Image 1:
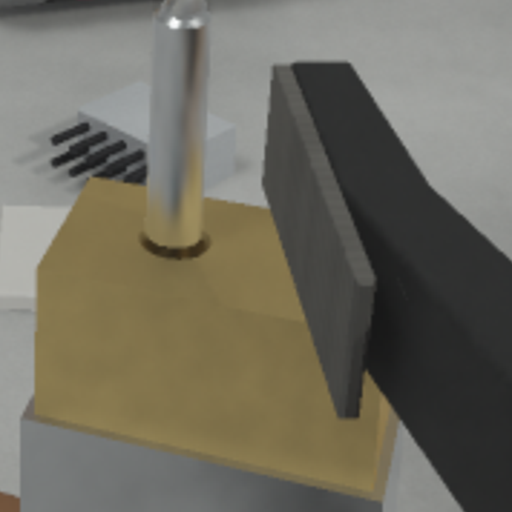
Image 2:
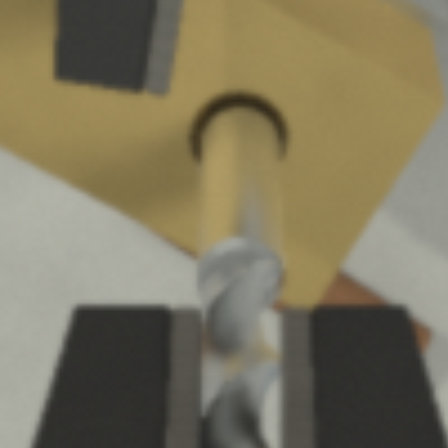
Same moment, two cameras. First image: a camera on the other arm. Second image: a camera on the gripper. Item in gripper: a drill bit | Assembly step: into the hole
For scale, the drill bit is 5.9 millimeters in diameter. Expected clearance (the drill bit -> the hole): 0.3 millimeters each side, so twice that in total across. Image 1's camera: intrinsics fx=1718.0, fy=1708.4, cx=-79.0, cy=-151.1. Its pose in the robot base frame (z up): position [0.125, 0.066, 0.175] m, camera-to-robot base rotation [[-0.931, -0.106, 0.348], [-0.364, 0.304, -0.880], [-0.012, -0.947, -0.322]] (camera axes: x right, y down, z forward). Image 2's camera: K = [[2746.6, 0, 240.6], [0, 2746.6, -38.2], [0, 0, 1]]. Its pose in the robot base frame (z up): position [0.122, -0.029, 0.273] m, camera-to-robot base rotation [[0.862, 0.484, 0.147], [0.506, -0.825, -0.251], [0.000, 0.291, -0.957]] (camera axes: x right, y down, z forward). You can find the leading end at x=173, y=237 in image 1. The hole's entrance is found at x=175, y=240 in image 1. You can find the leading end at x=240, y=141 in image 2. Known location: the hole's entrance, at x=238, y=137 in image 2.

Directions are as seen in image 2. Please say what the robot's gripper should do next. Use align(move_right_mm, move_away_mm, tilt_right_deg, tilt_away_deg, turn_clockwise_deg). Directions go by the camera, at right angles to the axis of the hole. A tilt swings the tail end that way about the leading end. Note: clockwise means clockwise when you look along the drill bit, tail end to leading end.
align(-0.1, -0.3, 0, 0, 0)
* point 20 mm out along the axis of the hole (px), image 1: x=181, y=71
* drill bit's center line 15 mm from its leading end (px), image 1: x=178, y=112
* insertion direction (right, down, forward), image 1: [0.01, 0.95, 0.32]
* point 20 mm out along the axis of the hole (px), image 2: x=238, y=239
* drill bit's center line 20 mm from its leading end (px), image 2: x=240, y=243
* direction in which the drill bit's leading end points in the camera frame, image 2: [0.00, -0.29, 0.96]
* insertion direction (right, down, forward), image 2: [0.00, -0.29, 0.96]
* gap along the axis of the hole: 0.02 cm
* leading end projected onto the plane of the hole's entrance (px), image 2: x=240, y=141
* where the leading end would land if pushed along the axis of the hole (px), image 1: x=173, y=238
